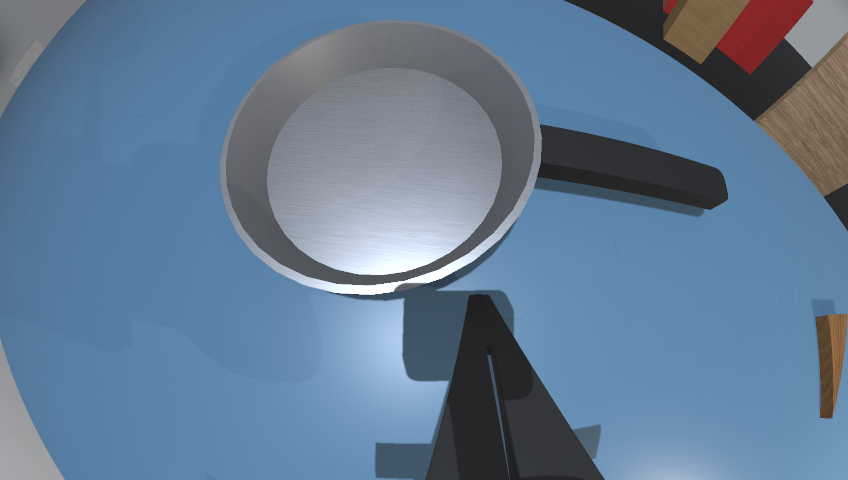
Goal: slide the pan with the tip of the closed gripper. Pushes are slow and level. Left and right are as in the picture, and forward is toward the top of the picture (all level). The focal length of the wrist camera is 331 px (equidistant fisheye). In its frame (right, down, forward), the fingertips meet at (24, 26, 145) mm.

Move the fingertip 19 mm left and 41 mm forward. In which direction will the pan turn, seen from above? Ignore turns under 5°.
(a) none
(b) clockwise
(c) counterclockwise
a
